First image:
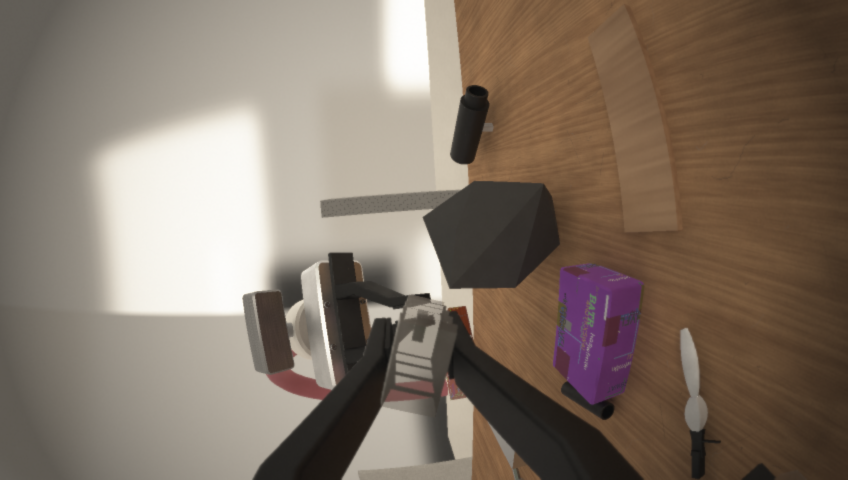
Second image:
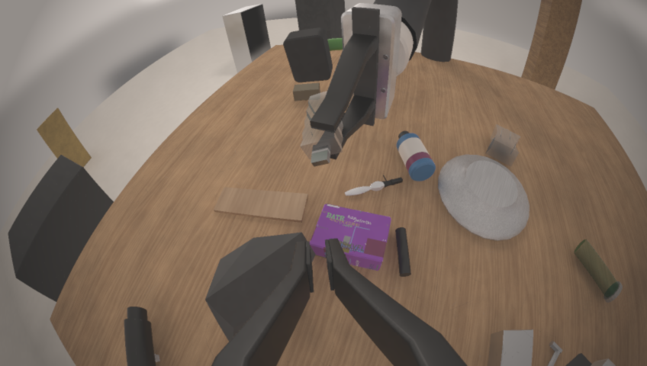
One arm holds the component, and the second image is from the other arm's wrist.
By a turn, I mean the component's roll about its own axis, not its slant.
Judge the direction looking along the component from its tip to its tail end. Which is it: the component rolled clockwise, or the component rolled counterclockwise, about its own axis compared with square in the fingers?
counterclockwise
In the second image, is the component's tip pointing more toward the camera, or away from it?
toward
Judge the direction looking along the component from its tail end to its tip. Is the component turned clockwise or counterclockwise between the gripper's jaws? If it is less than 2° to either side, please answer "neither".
clockwise
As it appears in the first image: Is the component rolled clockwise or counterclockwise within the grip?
clockwise
